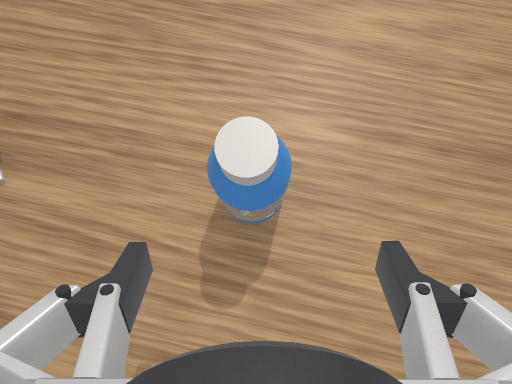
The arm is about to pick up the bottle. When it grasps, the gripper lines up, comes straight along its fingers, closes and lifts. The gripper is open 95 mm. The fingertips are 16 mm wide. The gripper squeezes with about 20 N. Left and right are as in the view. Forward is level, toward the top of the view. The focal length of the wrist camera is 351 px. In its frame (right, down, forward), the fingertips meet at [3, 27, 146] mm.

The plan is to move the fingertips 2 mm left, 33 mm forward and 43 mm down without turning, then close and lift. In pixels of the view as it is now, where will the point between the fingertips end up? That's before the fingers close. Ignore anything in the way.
[259, 197]

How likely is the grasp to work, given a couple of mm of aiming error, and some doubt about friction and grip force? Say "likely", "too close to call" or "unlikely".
too close to call
